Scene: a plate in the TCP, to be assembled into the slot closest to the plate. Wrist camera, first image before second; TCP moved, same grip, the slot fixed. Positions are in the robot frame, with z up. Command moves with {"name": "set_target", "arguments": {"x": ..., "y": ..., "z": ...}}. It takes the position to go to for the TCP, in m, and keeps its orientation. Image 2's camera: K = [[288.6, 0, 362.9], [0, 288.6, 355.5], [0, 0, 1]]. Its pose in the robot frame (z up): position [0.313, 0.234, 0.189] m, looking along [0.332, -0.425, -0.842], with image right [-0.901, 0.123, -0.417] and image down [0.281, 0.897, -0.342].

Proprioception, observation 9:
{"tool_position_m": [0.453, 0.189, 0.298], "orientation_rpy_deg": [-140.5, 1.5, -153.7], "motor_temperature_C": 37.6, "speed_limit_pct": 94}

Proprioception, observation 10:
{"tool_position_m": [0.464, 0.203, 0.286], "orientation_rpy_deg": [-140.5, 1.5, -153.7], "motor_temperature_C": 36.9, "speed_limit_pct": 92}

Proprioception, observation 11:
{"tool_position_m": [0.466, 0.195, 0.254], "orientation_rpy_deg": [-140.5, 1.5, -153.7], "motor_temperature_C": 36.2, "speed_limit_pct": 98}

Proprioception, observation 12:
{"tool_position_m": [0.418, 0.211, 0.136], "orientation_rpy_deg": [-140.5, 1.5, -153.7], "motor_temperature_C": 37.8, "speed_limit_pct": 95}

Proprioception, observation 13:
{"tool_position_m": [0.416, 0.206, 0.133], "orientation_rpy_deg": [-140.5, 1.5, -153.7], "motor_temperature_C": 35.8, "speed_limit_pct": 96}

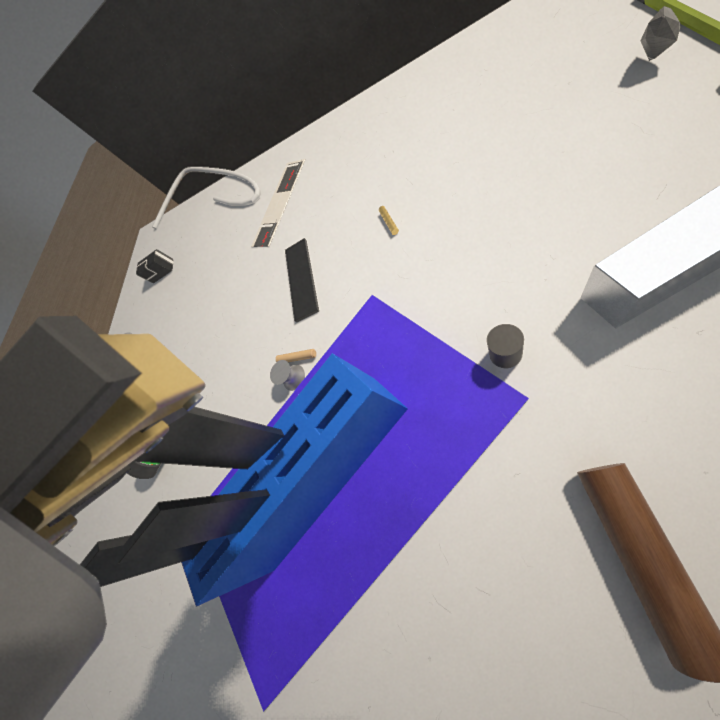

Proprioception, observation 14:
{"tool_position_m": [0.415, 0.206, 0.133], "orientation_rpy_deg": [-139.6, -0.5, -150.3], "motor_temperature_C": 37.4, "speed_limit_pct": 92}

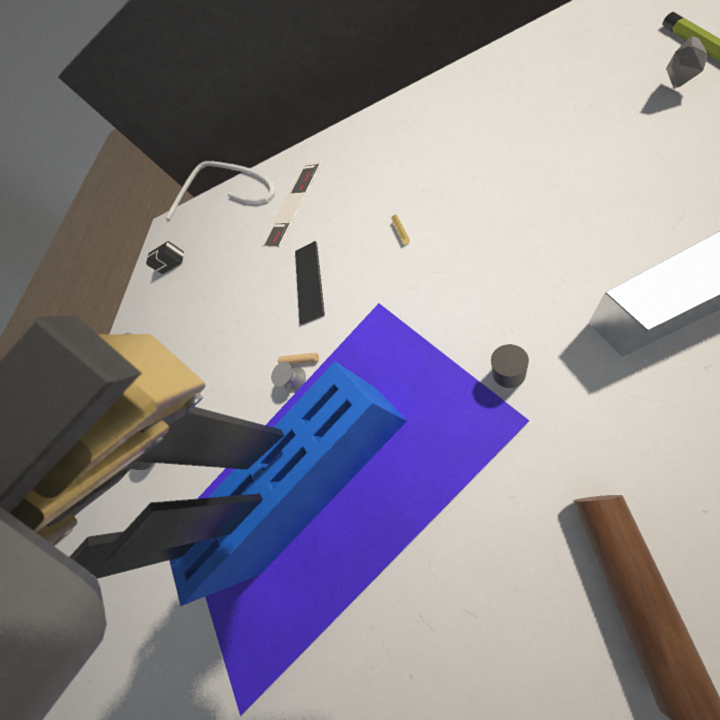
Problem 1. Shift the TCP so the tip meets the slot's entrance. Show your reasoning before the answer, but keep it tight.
Now at [0.415, 0.206, 0.133]
Move by [0.003, -0.001, -0.013]
x: 0.415 + 0.003 = 0.418
y: 0.206 - 0.001 = 0.205
z: 0.133 - 0.013 = 0.120
Final answer: {"name": "set_target", "arguments": {"x": 0.418, "y": 0.205, "z": 0.120}}

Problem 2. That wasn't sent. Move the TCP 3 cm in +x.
{"name": "set_target", "arguments": {"x": 0.445, "y": 0.206, "z": 0.133}}

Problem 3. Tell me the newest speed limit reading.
92%
